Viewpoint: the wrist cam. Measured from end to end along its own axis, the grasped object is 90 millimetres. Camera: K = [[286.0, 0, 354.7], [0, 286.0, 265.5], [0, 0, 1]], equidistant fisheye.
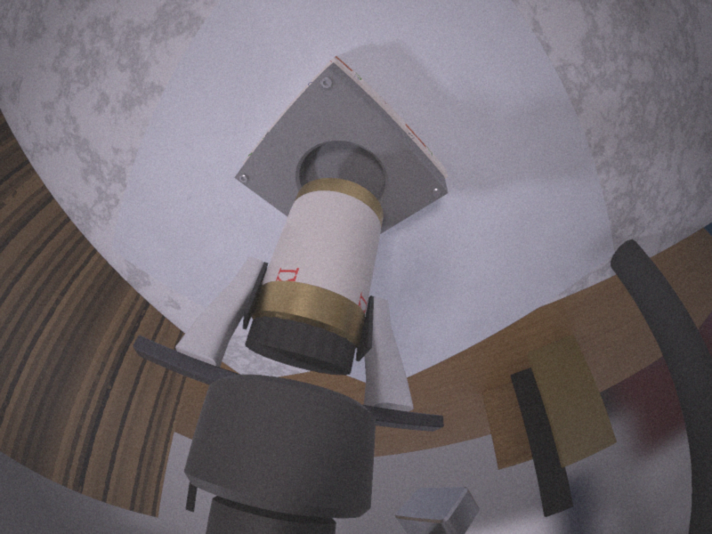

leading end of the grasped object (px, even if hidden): (339, 208)
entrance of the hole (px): (341, 183)
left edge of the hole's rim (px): (298, 172)
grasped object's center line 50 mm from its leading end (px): (318, 283)
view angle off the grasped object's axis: 50.7 degrees
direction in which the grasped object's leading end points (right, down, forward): [0.19, -0.86, 0.48]
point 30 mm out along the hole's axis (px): (332, 213)
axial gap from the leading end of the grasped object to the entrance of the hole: 16 mm
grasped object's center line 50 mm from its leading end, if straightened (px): (323, 274)
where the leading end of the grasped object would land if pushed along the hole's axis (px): (343, 193)
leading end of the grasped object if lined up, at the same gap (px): (336, 197)

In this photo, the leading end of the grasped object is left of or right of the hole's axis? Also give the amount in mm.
right, 3 mm

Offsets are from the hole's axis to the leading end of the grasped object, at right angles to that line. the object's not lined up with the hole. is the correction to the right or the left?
to the left

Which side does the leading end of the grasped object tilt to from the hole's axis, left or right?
right

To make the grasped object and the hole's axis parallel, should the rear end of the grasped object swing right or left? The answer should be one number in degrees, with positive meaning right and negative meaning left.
1.5

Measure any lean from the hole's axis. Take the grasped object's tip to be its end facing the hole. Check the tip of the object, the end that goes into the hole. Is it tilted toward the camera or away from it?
Toward the camera

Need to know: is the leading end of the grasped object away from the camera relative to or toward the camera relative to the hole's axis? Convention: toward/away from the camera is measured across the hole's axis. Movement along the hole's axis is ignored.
away
